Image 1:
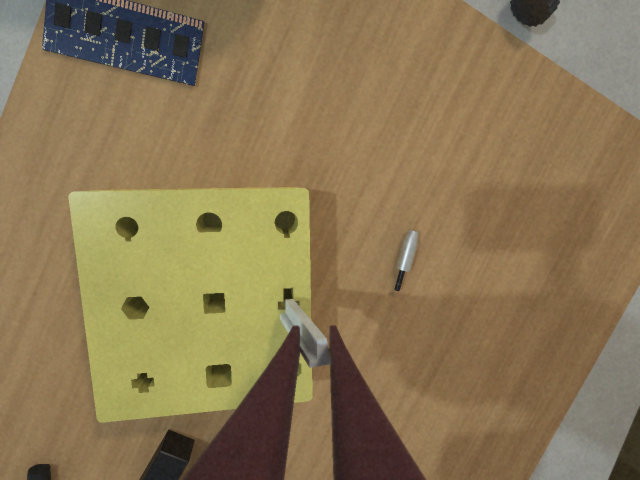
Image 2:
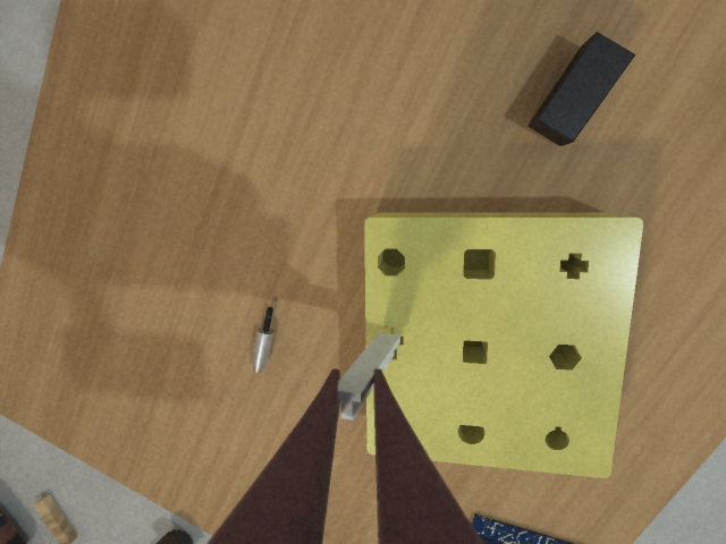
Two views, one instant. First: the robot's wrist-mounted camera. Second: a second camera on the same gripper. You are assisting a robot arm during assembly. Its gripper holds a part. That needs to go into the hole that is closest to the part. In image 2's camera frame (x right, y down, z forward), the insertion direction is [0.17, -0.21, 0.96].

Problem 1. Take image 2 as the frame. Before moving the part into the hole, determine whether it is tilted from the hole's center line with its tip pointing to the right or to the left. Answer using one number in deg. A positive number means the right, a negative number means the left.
+9
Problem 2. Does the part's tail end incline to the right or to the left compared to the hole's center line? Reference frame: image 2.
left
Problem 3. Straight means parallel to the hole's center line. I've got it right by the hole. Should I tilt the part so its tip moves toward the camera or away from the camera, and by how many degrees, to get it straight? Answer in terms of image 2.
Tip away from the camera, 4°
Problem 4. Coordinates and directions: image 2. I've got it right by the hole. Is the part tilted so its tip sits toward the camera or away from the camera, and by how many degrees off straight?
Tip toward the camera, 4°
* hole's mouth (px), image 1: (288, 298)
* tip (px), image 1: (289, 308)
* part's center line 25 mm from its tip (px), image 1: (302, 326)
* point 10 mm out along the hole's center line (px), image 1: (289, 305)
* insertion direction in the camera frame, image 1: [-0.15, -0.16, 0.98]
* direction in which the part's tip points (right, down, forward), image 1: [-0.31, -0.13, 0.94]
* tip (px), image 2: (389, 344)
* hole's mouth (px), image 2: (390, 347)
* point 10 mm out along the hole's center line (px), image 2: (388, 356)
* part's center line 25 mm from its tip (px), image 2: (372, 368)
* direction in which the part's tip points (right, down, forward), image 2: [0.33, -0.22, 0.92]
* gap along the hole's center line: 5.2 mm
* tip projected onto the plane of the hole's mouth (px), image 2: (390, 340)
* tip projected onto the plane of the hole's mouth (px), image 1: (288, 305)
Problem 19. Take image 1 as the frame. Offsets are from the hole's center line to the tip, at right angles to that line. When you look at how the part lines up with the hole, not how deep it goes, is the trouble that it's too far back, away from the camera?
Yes
